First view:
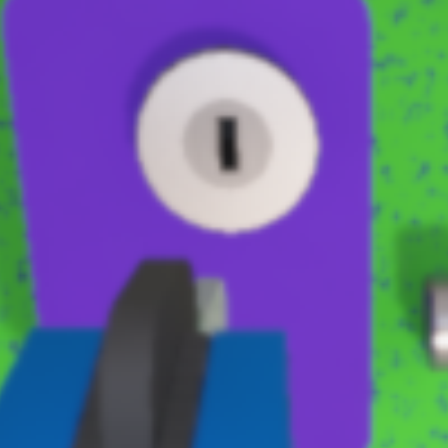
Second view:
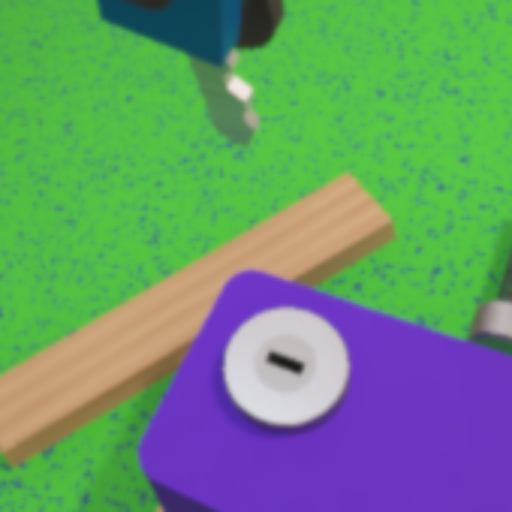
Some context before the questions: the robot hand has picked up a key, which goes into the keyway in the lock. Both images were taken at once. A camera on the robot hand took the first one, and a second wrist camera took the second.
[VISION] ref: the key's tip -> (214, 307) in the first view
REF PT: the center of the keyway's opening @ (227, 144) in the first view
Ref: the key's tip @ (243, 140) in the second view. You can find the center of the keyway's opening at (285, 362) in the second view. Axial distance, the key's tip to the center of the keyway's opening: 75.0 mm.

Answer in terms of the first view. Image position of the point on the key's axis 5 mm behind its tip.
(209, 321)
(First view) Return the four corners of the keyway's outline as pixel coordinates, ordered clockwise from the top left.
(216, 116), (236, 116), (239, 172), (219, 172)
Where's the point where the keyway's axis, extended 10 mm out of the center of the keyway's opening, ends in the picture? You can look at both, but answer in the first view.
(226, 159)
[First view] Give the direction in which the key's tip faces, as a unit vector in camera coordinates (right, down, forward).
[-0.03, -0.40, 0.92]
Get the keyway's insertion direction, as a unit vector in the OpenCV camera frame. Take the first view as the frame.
[-0.11, -0.45, 0.89]
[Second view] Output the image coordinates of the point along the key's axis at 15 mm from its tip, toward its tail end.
(222, 79)
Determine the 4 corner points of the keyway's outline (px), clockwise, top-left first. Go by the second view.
(270, 349), (306, 363), (300, 376), (264, 362)
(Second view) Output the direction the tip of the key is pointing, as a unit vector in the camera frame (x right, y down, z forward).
[0.26, 0.66, 0.71]
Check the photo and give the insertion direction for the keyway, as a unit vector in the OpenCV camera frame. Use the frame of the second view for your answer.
[0.16, 0.70, 0.69]
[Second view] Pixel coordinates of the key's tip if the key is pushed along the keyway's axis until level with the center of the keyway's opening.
(286, 363)
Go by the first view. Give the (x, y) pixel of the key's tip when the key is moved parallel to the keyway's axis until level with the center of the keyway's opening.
(227, 146)
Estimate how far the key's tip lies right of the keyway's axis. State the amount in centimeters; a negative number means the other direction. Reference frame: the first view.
0.00
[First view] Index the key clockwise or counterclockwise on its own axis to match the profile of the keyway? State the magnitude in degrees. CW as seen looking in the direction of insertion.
counterclockwise, 1 degree
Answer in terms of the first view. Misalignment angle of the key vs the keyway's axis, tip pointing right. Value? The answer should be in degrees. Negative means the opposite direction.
5
